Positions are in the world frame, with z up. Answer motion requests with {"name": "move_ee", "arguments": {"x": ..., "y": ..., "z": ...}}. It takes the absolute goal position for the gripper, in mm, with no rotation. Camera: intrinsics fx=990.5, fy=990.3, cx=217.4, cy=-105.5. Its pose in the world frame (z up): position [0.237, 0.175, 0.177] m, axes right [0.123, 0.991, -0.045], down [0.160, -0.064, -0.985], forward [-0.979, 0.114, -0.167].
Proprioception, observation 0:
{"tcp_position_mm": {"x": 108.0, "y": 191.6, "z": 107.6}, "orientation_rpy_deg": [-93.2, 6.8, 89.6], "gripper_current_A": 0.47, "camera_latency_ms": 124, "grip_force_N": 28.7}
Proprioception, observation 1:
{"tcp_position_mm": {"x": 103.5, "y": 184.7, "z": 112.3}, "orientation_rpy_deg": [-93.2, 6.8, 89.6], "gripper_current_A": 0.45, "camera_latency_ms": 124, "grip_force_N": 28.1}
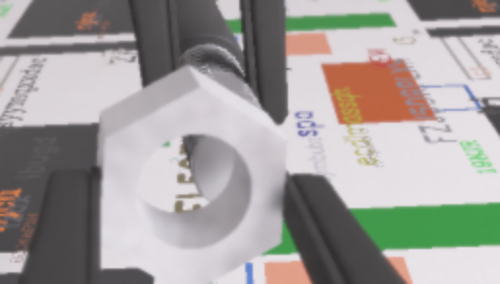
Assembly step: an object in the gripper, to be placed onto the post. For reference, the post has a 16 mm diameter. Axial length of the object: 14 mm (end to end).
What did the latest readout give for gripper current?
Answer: 0.45 A
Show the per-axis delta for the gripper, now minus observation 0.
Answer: {"x": -4.5, "y": -6.9, "z": 4.7}
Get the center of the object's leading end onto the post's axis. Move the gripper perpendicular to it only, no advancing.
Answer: {"name": "move_ee", "arguments": {"x": 103.8, "y": 194.5, "z": 106.5}}
